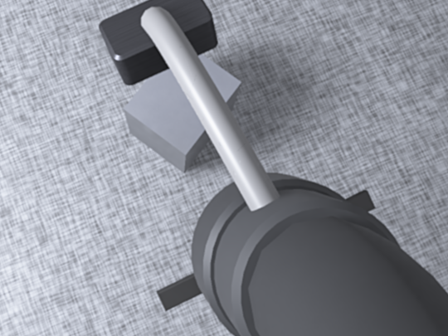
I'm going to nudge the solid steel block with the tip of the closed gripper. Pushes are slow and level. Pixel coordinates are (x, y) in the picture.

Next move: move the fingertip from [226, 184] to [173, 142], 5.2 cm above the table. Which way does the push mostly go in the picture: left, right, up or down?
left

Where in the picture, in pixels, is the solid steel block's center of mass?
[182, 109]

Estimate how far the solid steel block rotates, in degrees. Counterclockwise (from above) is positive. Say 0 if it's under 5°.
-22
